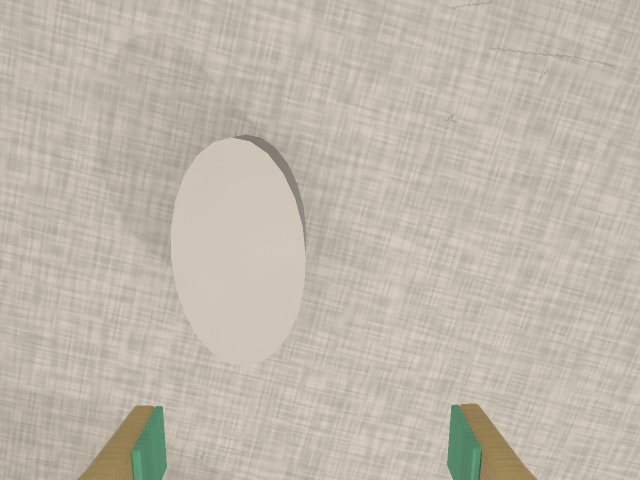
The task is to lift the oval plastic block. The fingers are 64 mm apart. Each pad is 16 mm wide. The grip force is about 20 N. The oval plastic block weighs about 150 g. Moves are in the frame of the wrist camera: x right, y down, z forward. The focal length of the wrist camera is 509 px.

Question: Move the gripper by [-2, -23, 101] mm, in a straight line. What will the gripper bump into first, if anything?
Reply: The oval plastic block

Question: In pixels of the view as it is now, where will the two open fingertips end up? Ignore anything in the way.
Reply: [232, 288] and [383, 288]

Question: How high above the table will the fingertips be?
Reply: 34 mm

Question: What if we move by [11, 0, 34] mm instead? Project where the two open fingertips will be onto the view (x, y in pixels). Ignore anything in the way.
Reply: [237, 390] and [455, 389]

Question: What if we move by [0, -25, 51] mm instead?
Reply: [212, 299] and [408, 299]

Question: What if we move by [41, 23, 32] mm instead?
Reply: [342, 475] and [562, 473]
